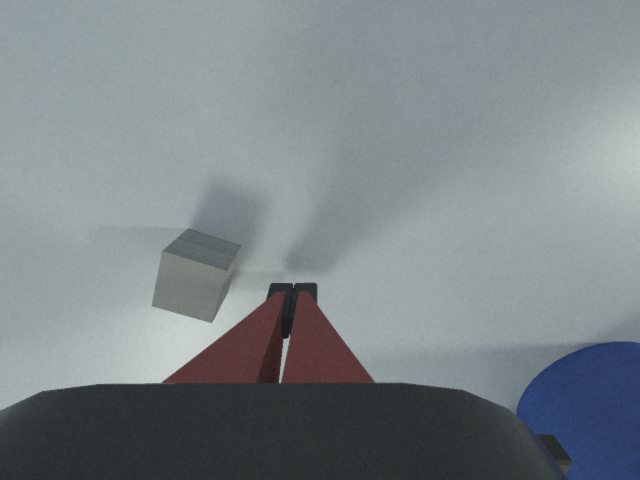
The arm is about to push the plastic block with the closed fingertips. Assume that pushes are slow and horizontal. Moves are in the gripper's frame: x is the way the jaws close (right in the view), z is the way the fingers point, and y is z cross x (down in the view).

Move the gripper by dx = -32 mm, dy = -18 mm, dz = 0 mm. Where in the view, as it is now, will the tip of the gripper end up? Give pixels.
(208, 252)

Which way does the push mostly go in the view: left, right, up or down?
left

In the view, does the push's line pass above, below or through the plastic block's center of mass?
Above it

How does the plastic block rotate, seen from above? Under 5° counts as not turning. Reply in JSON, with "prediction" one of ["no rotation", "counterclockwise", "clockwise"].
{"prediction": "counterclockwise"}
